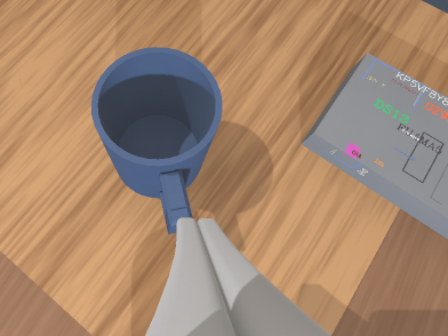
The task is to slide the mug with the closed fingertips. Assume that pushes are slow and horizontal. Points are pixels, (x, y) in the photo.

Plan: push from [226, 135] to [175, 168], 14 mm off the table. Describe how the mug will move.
It slides, and turns clockwise by about 35° (seen from above).
